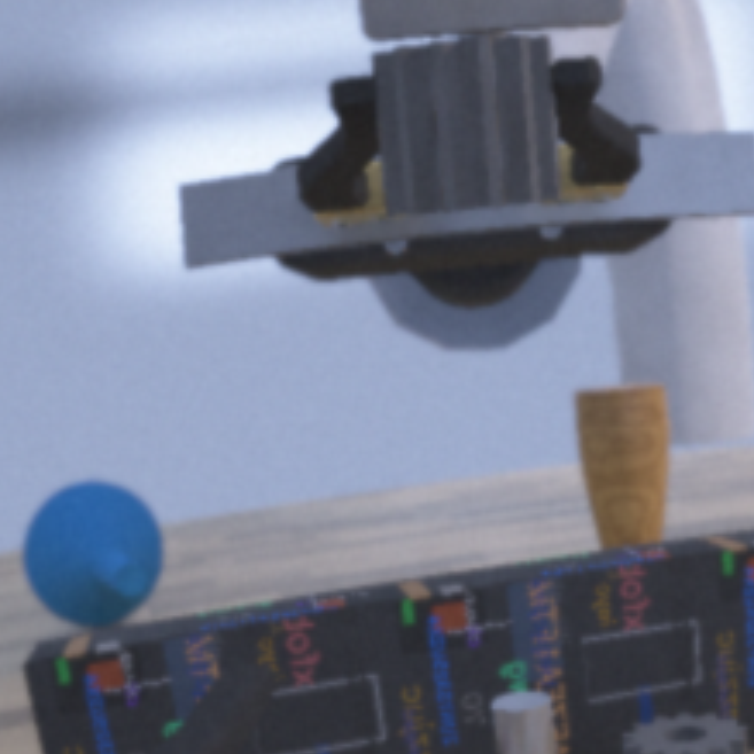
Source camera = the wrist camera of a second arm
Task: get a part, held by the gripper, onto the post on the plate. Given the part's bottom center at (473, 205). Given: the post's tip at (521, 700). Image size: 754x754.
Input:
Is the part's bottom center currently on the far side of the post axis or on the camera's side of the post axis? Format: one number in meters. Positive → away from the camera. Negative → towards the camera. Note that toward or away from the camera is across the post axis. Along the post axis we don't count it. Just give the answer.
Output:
0.0015
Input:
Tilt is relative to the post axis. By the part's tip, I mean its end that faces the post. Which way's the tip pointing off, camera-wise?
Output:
Away from the camera.
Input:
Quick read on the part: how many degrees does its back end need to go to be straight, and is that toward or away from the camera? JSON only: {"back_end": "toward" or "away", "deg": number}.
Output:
{"back_end": "away", "deg": 10}
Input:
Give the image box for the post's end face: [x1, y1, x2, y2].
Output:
[492, 691, 550, 710]
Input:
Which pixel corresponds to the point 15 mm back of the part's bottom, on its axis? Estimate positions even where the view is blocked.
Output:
(464, 95)
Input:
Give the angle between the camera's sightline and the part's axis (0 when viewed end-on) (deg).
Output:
87
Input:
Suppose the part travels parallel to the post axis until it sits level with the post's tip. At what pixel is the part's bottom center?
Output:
(520, 697)
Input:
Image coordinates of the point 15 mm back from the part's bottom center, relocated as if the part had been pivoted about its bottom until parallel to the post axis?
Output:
(465, 97)
